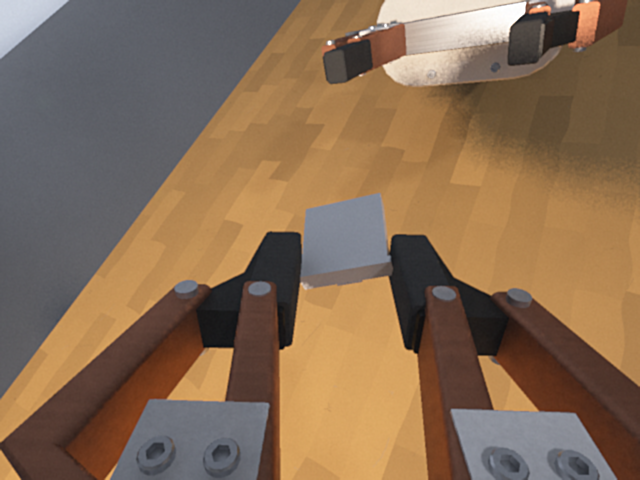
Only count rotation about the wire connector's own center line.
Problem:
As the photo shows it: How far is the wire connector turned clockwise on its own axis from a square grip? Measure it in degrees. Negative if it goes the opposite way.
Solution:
-18
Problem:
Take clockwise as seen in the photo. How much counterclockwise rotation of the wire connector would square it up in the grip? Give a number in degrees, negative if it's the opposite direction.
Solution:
-18
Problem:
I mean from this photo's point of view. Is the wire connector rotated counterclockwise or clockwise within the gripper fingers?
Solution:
Counterclockwise
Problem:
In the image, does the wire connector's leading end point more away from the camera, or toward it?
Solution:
Away
